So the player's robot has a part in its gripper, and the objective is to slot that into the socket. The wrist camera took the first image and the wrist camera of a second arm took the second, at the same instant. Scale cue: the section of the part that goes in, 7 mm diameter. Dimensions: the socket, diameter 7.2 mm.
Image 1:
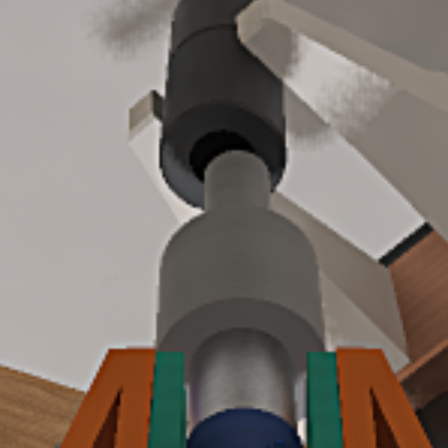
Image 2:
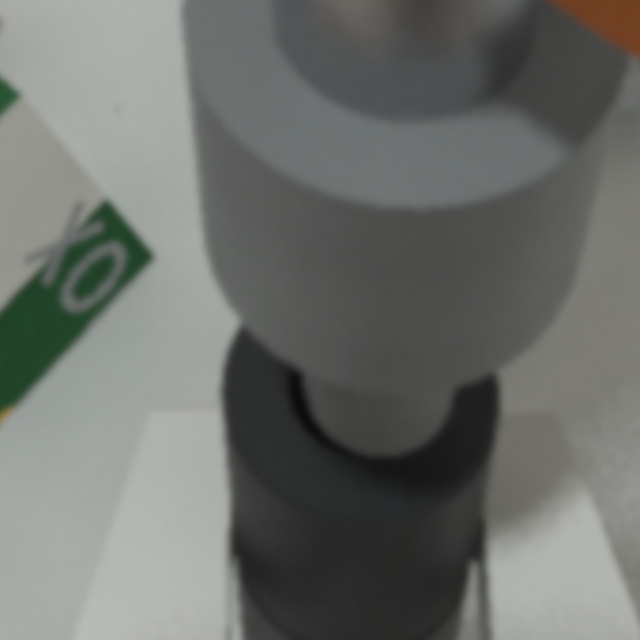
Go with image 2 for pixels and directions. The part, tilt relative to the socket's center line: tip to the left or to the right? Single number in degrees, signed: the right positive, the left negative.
0
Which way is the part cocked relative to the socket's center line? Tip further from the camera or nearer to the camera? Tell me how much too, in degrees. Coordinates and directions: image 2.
Further, 2°
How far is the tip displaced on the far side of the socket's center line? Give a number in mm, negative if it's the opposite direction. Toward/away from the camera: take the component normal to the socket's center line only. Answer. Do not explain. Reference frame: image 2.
-1
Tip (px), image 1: (236, 177)
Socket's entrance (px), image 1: (222, 159)
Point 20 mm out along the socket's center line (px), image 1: (219, 263)
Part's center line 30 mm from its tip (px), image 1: (241, 356)
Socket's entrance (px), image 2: (360, 386)
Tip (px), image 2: (378, 387)
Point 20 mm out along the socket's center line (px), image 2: (370, 175)
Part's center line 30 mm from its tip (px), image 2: (402, 39)
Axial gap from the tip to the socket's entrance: 3 mm
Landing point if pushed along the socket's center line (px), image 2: (377, 413)
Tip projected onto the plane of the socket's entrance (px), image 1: (237, 163)
